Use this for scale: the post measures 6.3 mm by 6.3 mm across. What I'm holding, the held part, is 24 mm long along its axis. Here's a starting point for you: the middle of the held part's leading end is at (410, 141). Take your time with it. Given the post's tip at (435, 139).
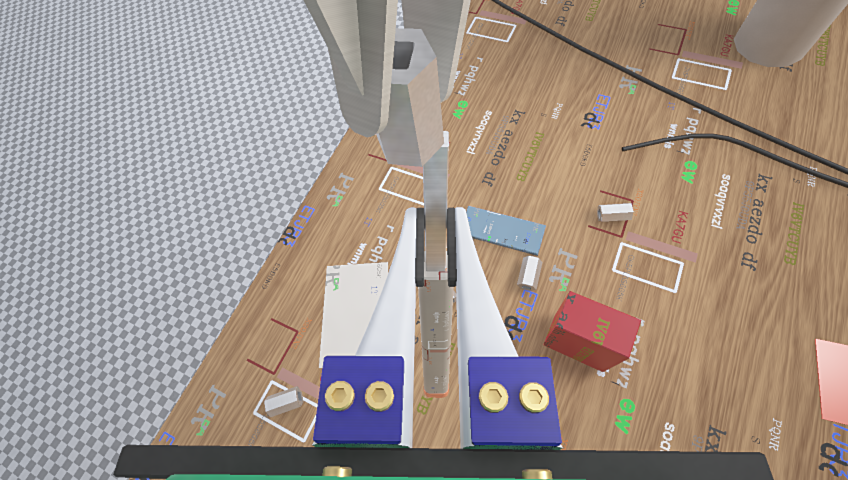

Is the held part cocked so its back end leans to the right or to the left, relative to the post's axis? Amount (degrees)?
left, 5°

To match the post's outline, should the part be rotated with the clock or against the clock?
against

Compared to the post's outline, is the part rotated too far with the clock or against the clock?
with

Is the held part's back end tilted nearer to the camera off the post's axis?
yes

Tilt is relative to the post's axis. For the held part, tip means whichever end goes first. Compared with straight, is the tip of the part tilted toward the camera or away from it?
The tip is tilted 16° away from the camera.

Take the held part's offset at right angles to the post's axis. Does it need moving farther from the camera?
Yes.

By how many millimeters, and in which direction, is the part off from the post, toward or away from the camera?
5.7 mm toward the camera
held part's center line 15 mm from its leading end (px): (400, 93)
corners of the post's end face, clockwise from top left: (422, 131), (448, 131), (448, 146), (422, 147)
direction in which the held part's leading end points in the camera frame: [0.10, 0.43, 0.90]
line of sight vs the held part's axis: 39°
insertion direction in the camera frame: [0.02, 0.66, 0.75]
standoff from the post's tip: 3.5 mm
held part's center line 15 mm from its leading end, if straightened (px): (407, 79)
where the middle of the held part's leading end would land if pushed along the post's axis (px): (411, 154)
